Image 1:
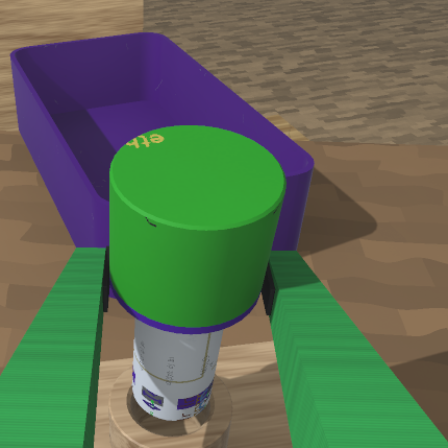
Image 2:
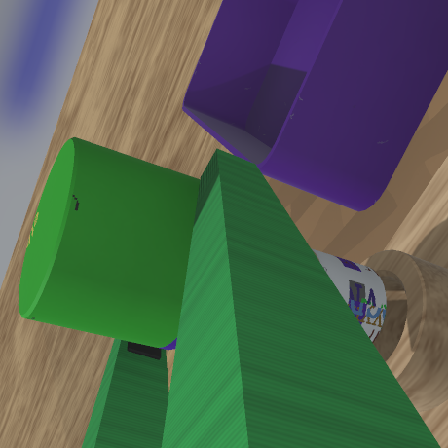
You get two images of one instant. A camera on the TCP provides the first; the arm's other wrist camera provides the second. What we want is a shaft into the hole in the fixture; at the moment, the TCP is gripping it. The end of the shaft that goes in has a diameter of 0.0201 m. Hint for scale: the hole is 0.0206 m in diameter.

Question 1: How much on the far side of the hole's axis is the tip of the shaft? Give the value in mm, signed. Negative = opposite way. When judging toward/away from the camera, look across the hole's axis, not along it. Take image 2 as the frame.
0.8

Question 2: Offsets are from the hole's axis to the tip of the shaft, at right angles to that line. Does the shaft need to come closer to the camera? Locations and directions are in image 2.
Yes.

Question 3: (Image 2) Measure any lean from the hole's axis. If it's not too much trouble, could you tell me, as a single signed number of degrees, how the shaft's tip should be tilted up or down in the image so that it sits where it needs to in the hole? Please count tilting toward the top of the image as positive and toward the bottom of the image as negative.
-2°

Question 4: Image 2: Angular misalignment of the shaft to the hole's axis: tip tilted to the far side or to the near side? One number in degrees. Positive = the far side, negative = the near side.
6
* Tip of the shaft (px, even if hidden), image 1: (171, 389)
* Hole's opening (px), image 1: (170, 400)
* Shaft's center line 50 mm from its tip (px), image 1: (188, 242)
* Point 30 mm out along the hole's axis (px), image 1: (175, 313)
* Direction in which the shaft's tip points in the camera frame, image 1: [-0.01, 0.71, 0.70]
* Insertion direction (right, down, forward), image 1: [0.01, 0.78, 0.62]
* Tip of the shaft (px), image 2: (356, 312)
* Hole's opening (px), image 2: (369, 320)
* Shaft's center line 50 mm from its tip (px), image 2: (138, 252)
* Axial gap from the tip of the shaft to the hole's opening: 3.1 mm
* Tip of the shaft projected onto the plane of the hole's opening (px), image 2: (368, 317)
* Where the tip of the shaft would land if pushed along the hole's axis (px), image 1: (170, 397)

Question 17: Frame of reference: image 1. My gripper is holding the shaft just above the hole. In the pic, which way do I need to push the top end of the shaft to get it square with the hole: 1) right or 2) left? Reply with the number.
2

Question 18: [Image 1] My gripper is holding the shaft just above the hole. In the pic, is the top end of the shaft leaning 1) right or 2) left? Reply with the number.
1
